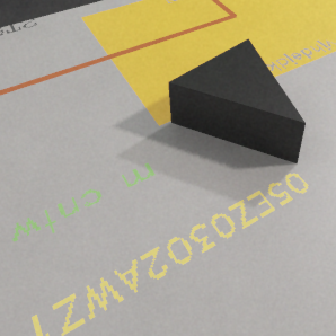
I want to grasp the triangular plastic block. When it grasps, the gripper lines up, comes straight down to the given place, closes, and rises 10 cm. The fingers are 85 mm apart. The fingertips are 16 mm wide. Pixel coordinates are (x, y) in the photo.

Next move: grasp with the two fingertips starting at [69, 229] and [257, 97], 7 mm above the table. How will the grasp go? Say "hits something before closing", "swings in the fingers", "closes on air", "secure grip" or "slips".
hits something before closing
